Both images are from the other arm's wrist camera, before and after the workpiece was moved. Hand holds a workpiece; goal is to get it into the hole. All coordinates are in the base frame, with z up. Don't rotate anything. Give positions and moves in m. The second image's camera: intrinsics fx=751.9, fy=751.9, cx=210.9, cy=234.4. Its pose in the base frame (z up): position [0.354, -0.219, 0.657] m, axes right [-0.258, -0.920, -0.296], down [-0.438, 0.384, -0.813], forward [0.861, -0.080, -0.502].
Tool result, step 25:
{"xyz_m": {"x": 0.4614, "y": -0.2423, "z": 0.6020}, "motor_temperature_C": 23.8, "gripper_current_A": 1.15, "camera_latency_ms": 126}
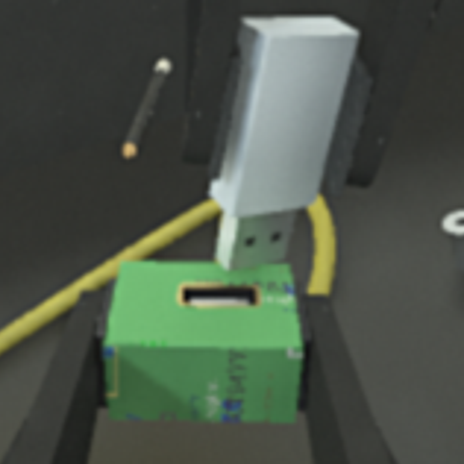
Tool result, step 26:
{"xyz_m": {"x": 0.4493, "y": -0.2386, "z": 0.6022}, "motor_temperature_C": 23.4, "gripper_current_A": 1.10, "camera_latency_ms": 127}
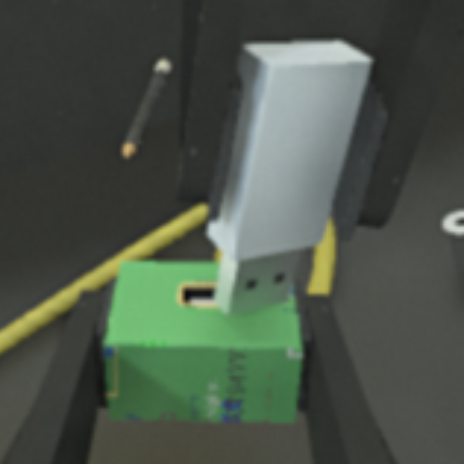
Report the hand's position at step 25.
{"x": 0.4614, "y": -0.2423, "z": 0.6020}
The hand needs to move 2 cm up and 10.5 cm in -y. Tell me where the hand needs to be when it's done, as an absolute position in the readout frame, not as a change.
{"x": 0.4493, "y": -0.3436, "z": 0.6222}
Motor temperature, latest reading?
23.4 C
